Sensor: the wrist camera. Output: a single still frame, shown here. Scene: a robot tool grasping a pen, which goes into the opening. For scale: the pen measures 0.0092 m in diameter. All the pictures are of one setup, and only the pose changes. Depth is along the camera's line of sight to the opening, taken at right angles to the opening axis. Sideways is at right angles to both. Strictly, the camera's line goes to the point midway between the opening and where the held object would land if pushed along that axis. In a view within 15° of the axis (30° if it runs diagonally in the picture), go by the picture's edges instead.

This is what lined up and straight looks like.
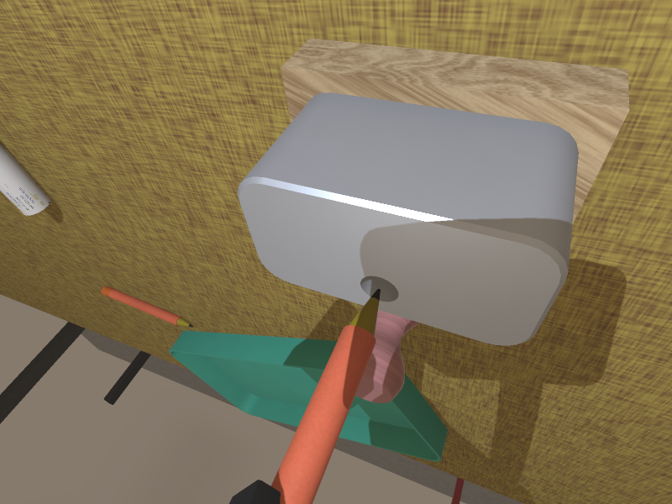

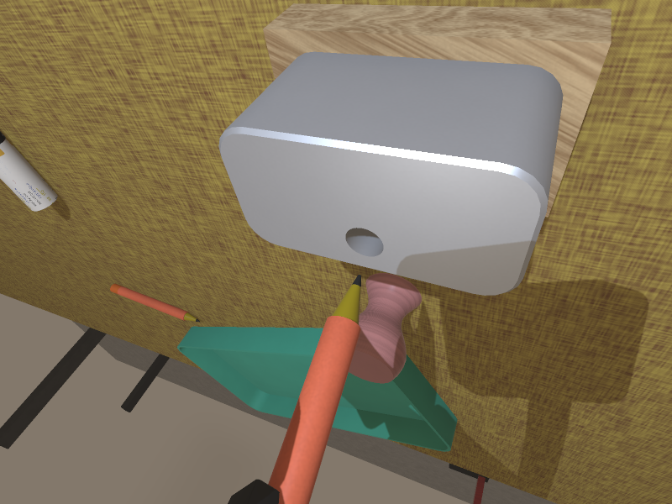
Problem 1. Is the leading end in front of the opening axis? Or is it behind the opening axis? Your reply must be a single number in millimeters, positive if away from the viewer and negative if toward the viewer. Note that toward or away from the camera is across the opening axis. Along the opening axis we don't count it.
4.5
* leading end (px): (359, 275)
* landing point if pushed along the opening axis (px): (369, 255)
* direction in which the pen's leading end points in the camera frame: [0.30, -0.79, 0.54]
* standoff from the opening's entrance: 7.5 mm

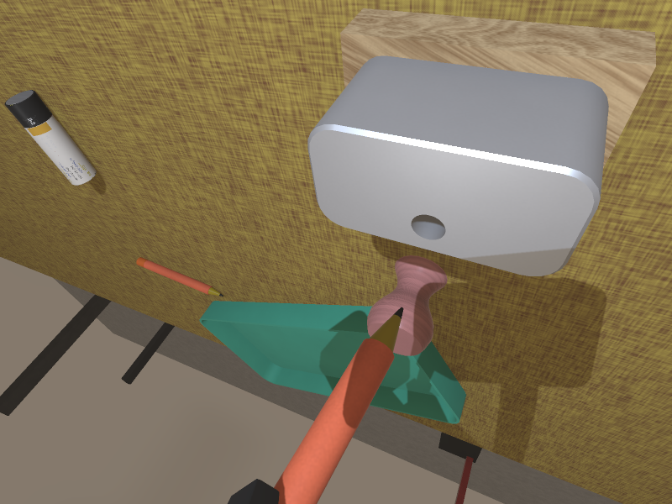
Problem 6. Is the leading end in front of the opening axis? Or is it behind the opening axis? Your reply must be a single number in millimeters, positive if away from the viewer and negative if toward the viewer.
1.5
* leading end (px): (402, 308)
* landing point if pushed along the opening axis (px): (432, 232)
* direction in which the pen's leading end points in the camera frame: [0.50, -0.63, 0.59]
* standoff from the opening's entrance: 30.5 mm

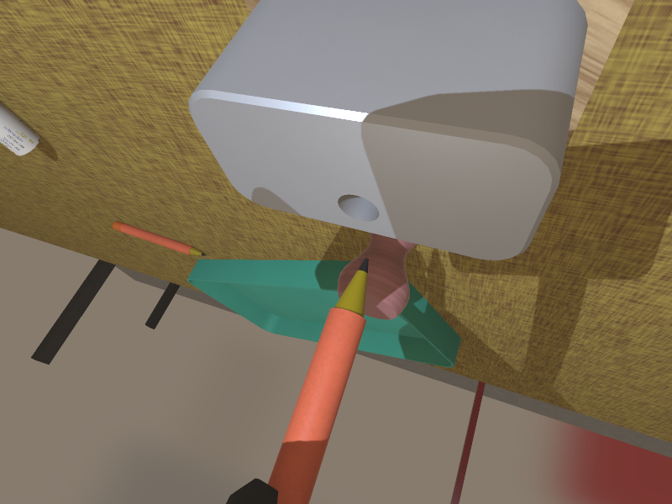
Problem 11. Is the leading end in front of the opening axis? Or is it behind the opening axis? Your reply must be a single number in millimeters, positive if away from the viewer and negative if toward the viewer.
3.5
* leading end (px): (366, 259)
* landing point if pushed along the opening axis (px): (380, 224)
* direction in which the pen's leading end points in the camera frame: [0.32, -0.87, 0.38]
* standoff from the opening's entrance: 10.8 mm

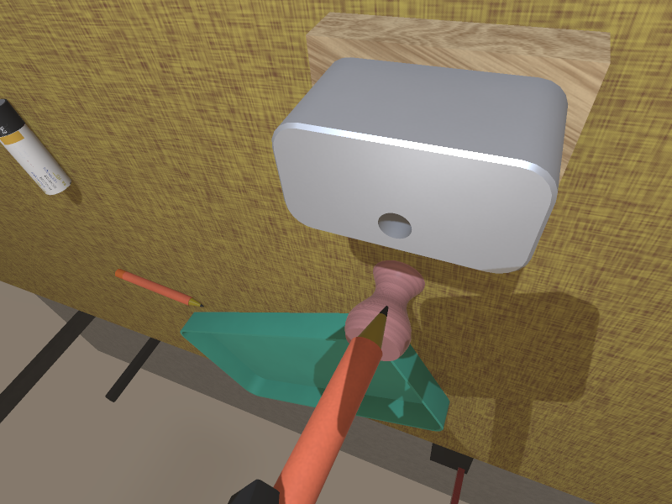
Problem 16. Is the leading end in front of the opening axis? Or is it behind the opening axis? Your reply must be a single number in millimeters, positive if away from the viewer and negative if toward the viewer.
4.6
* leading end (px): (387, 306)
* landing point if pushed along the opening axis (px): (412, 243)
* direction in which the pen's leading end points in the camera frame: [0.43, -0.63, 0.65]
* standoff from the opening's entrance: 26.2 mm

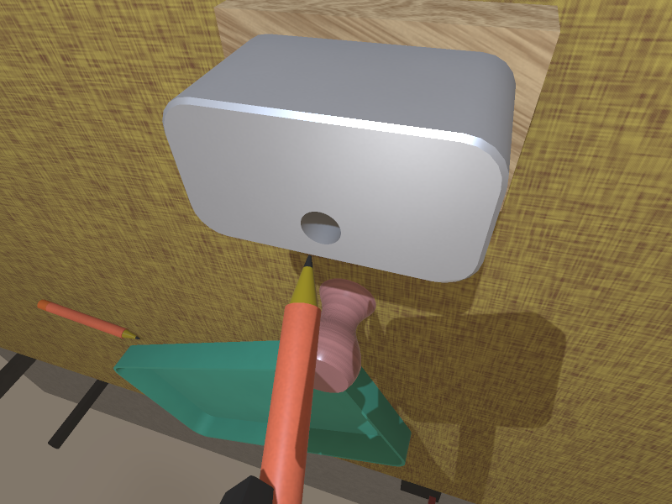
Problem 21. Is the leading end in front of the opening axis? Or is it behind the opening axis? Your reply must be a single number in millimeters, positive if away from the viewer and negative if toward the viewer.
7.0
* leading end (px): (309, 256)
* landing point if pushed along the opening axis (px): (315, 245)
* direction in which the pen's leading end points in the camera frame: [0.08, -0.86, 0.50]
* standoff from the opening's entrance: 4.3 mm

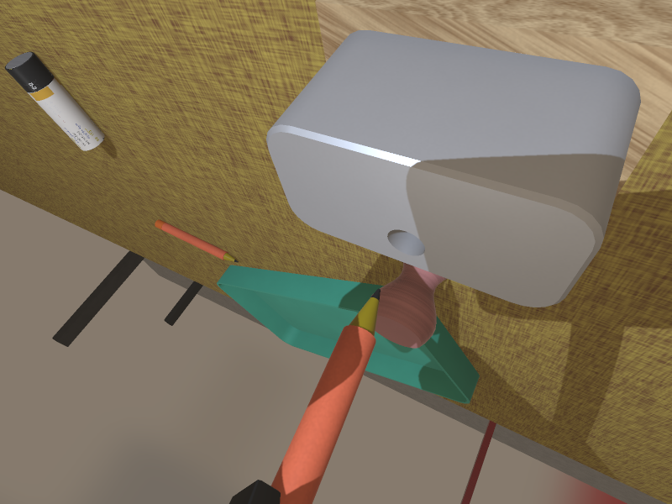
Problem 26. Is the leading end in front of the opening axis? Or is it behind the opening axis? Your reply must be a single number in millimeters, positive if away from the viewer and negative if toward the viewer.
7.3
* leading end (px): (379, 289)
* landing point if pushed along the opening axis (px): (398, 253)
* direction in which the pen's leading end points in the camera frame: [0.39, -0.72, 0.58]
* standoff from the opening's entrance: 13.1 mm
